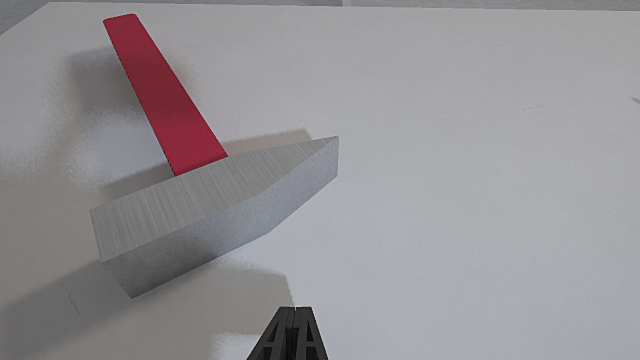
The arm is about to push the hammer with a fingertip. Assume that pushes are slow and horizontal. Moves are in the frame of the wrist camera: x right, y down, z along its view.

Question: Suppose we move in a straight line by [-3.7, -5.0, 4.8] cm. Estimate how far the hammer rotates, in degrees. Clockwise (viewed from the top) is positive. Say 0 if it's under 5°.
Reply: -9

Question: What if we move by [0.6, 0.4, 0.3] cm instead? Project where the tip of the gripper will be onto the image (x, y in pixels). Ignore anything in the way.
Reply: [310, 334]

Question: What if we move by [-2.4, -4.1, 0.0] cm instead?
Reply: [235, 223]

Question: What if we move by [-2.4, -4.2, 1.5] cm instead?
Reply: [243, 216]

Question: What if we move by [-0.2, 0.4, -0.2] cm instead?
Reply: [291, 340]

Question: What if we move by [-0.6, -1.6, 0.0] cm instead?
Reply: [281, 287]
